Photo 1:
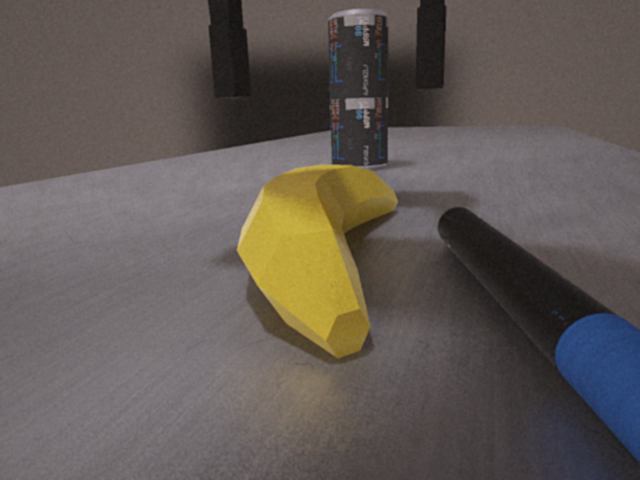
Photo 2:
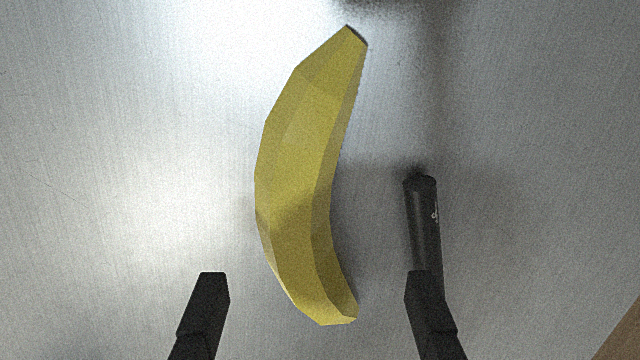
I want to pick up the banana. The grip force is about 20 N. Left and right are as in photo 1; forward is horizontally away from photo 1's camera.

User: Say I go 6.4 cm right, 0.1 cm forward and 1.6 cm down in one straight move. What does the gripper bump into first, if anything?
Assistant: Nothing
